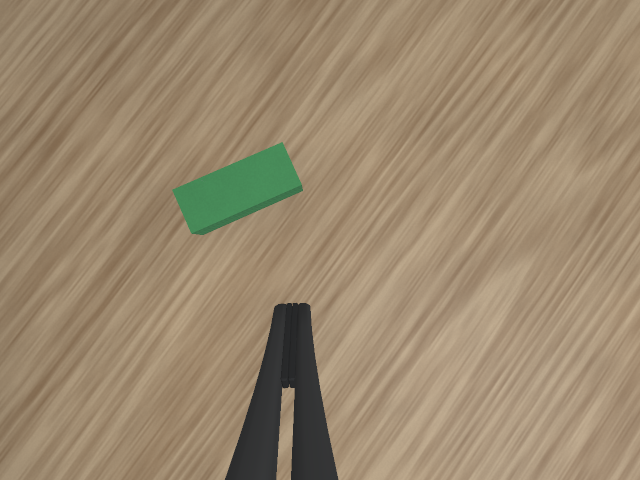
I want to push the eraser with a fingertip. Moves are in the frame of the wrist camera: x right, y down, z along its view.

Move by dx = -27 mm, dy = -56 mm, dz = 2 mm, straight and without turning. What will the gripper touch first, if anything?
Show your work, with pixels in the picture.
Path of the gripper's tip: (292, 307) to (231, 180)
Height above the table: 6 mm to 6 mm
After 43 mm, a finger hits the eraser at (232, 215).
Answer: The eraser

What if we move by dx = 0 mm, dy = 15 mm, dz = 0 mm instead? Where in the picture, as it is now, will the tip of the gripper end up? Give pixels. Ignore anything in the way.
(292, 341)

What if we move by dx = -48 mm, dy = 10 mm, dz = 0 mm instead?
(183, 330)
